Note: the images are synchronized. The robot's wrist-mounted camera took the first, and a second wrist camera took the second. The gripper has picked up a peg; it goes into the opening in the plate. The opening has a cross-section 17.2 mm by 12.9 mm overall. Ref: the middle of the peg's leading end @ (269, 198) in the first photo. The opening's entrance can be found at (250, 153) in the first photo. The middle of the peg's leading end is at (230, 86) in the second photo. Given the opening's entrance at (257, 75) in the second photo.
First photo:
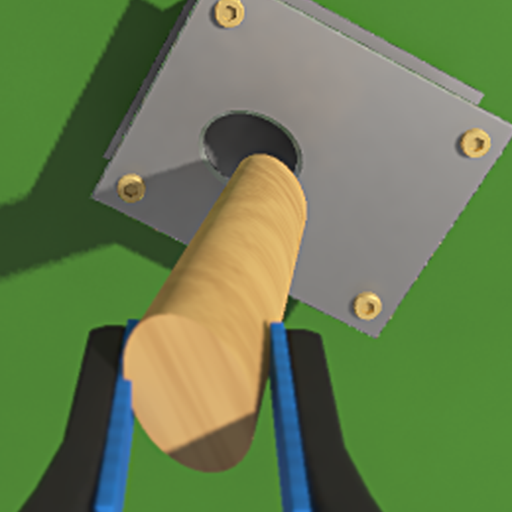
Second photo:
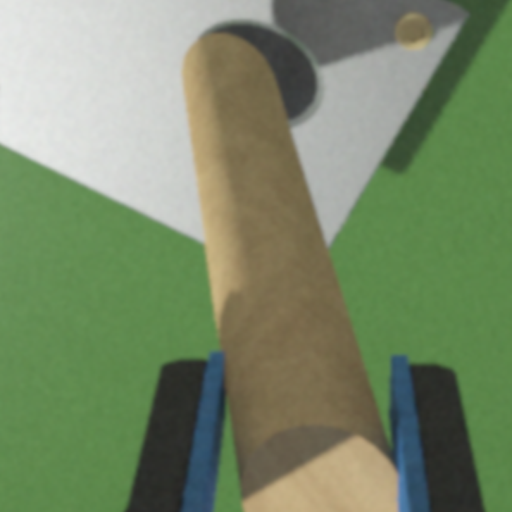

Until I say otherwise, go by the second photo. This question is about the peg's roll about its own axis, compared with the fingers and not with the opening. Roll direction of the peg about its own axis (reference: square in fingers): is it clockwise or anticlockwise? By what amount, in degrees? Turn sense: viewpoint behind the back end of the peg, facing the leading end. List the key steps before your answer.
Across its leading end, its midline runs from (192, 106) to (268, 65)
Square in the fingers, that would run from (186, 88) to (273, 83)
So it's rolled about 27° anticlockwise
So: anticlockwise, 27°
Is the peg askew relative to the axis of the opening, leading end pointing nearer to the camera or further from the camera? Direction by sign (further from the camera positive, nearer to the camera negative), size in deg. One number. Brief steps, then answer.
Leading end at (230, 86)
50 mm back along its center line: (291, 352)
If it were straight, that would be at (184, 279)
The difference has a component of 58.8 px further from the camera
At about 11.03 px/mm, that's 58.8 / 11.03 = 5.3 mm
Its back end leans asin(5.3 / 50) = 6° that way, so its leading end points nearer to the camera
So: -6
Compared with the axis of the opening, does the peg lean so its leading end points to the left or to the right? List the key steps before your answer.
Leading end at (230, 86)
50 mm back along its center line: (291, 352)
If it were straight, that would be at (184, 279)
The difference has a component of 120.5 px to the right
At about 12.3 px/mm, that's 120.5 / 12.3 = 9.8 mm
Its back end leans asin(9.8 / 50) = 11° that way, so its leading end points to the left
So: left
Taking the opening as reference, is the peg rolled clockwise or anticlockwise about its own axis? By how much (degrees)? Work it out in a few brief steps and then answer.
Across its leading end, its midline runs from (192, 106) to (268, 65)
Matched to the opening, that would run from (210, 121) to (250, 49)
So it's rolled about 34° clockwise
So: clockwise, 34°
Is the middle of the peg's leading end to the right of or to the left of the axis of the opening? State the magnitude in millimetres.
left, 3.1 mm
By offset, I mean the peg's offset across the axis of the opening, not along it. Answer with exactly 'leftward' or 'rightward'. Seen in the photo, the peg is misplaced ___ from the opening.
leftward
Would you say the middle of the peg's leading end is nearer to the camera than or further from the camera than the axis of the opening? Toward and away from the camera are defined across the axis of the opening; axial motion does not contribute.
nearer
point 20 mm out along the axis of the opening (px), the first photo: (255, 200)
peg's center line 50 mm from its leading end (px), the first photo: (218, 321)
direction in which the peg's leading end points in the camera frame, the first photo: [0.19, -0.13, 0.97]
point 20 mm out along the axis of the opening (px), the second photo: (248, 127)
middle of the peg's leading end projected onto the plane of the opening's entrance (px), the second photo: (237, 55)
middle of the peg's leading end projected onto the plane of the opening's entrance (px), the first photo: (265, 168)
